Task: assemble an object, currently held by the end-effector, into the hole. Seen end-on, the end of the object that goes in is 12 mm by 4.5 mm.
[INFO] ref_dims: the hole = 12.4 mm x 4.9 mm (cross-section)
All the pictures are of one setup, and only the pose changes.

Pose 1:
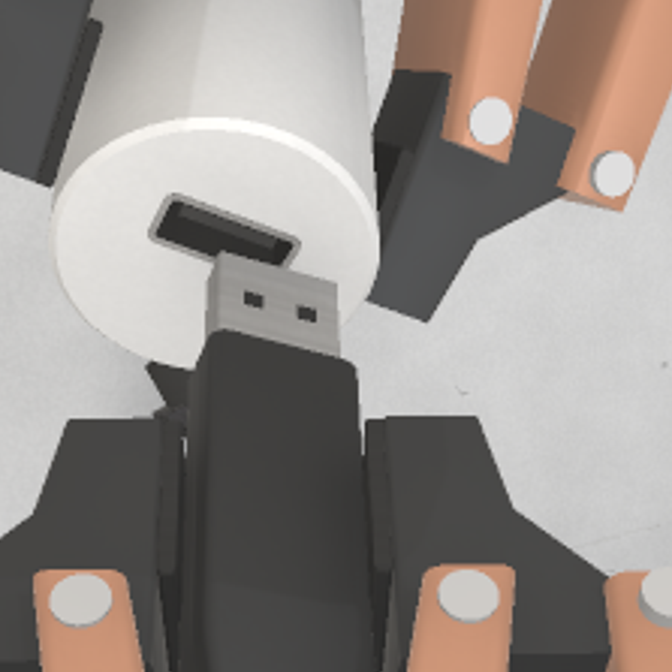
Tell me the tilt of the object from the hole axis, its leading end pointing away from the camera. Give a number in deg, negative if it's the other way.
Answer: 0

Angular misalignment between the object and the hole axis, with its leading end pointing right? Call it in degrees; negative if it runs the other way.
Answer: 0

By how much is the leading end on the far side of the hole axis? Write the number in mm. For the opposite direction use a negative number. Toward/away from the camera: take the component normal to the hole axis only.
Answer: 5.1

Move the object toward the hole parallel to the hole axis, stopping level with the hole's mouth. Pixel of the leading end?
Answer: (271, 280)

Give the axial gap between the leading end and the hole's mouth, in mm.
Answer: 0.1 mm

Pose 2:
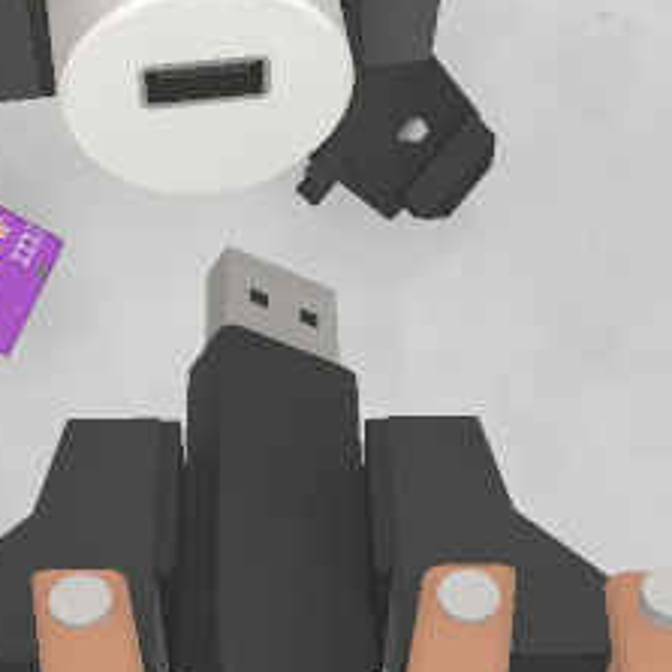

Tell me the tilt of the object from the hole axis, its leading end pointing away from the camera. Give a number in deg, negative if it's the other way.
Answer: 13

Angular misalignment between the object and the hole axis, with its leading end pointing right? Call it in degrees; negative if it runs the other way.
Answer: 7

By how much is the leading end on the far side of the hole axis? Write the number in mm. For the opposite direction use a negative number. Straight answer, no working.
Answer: -0.4

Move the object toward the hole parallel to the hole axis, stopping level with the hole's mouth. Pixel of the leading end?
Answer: (235, 75)

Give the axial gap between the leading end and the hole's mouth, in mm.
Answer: 26.1 mm

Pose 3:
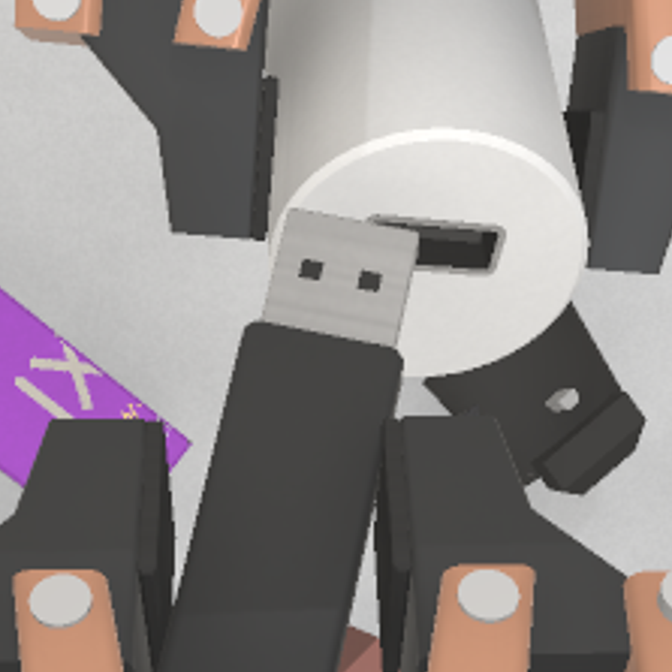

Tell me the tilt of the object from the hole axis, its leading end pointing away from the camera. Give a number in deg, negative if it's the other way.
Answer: -22

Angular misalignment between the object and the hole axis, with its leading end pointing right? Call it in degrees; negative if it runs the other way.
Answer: 17

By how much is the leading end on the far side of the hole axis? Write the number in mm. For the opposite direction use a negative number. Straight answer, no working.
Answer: -7.6

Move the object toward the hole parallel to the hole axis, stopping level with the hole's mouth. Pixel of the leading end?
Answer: (351, 190)

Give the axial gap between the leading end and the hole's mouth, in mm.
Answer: 5.6 mm

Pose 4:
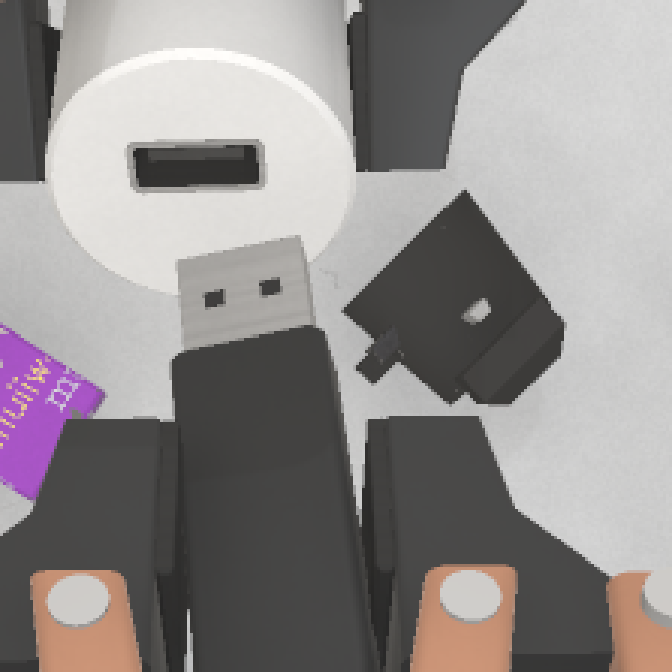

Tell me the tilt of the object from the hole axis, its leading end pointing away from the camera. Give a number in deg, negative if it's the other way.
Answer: -7

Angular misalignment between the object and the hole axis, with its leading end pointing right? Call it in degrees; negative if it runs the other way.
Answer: -5

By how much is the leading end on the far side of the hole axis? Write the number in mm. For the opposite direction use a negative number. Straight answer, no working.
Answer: 0.2

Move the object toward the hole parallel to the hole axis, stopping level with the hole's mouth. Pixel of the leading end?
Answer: (243, 169)

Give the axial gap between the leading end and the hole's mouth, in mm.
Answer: 13.5 mm

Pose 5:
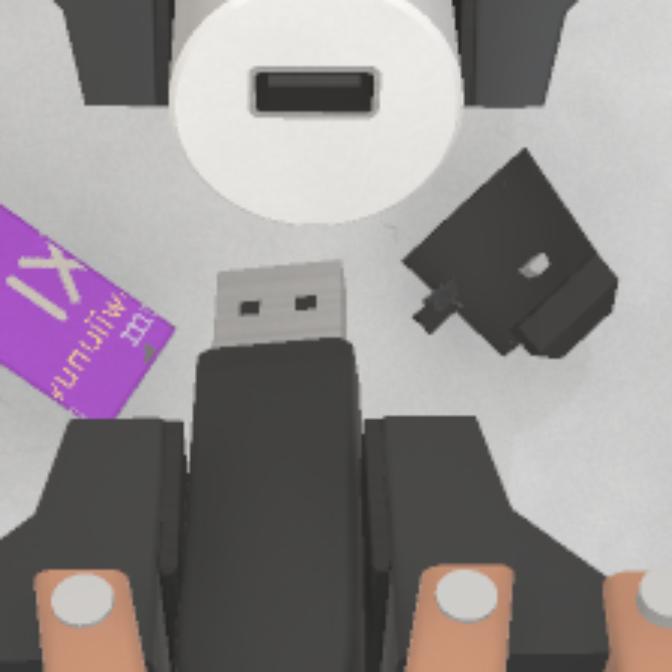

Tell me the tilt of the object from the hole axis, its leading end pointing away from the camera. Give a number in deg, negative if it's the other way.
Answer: 0

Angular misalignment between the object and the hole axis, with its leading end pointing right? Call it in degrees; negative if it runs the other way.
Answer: 1

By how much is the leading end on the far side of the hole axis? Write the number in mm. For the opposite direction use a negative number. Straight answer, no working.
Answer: 3.3

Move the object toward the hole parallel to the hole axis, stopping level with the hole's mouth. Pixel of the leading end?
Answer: (282, 119)

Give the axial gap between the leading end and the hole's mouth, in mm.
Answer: 25.1 mm

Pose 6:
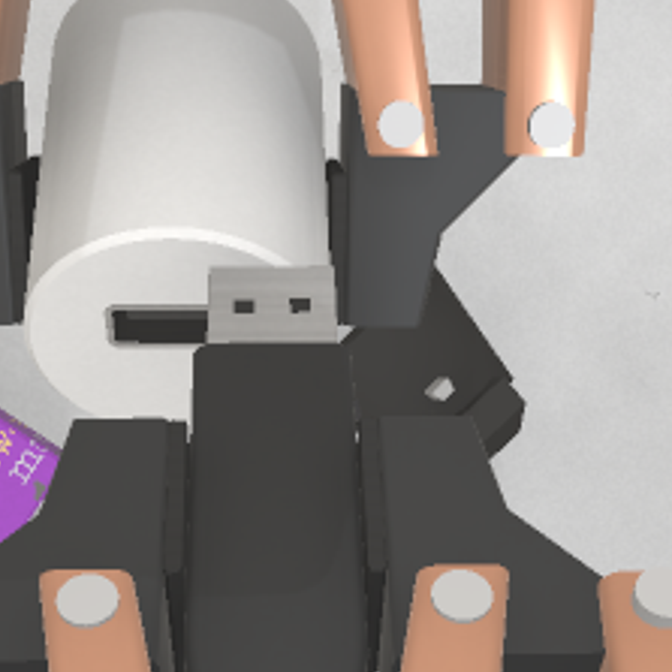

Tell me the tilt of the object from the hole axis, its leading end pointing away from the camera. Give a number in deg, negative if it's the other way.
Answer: 4

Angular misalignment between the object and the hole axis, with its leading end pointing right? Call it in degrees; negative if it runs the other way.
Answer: 0

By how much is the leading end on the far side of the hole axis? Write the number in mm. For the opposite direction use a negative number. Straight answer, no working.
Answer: -7.0

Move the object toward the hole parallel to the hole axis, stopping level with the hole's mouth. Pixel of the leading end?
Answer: (271, 279)

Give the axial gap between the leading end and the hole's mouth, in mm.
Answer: 0.3 mm

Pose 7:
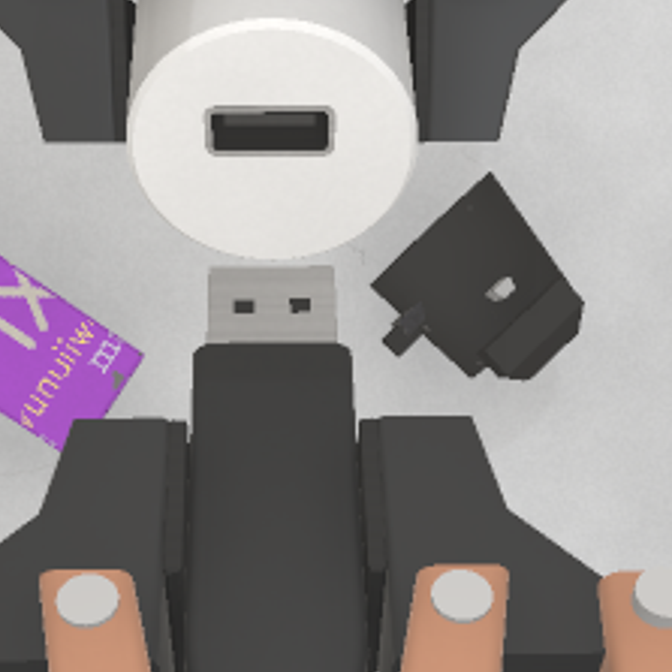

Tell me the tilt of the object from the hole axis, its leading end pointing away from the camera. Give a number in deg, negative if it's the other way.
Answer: 0

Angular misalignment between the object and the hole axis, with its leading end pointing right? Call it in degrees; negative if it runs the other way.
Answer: 0

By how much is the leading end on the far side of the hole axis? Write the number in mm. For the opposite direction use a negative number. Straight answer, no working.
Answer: 0.0

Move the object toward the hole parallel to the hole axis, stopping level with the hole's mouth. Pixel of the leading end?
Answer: (270, 131)

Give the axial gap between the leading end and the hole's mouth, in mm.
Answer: 23.2 mm

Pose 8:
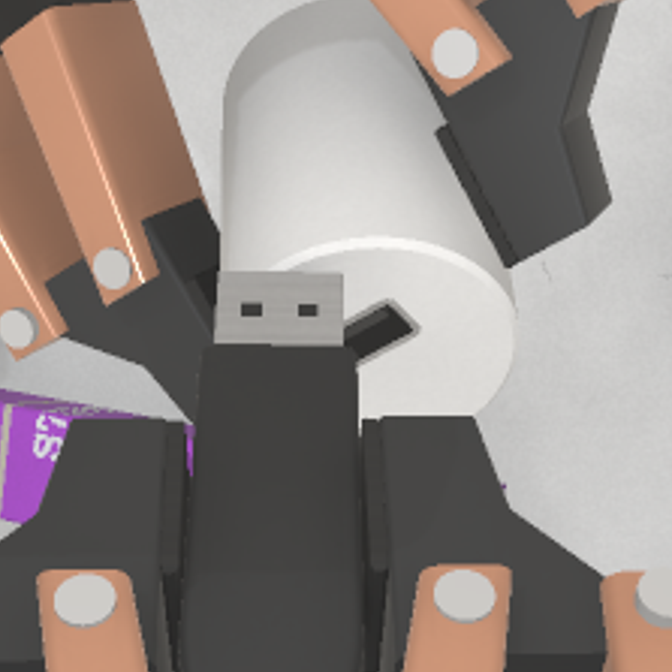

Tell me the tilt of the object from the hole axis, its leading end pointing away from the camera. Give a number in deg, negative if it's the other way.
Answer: 2

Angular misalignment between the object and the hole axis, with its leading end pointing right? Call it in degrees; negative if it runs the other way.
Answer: 2

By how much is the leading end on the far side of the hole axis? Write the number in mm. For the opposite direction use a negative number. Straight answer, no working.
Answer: -9.9

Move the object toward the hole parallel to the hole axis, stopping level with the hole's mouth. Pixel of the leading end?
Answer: (280, 275)

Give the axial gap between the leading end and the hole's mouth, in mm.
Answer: 1.8 mm
